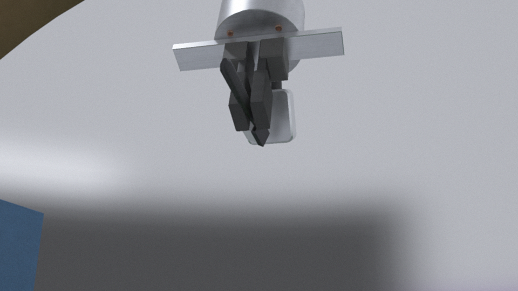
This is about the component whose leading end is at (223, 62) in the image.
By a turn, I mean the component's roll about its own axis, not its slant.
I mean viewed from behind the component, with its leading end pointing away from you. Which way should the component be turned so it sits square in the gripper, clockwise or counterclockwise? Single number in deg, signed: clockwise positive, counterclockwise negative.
+25.2
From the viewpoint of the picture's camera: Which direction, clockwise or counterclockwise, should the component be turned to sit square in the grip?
counterclockwise
